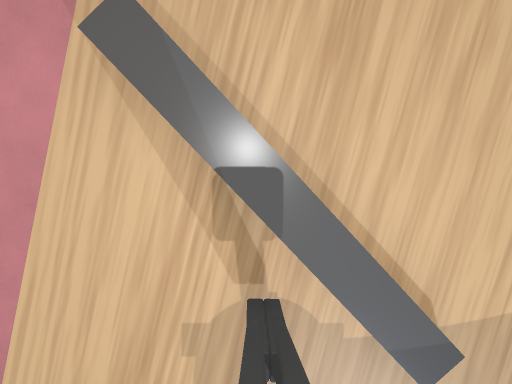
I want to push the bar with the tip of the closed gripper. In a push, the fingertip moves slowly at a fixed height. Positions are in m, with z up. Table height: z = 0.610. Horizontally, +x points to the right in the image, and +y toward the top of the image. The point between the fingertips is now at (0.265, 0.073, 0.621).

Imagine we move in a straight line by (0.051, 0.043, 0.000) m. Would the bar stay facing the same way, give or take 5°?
No.
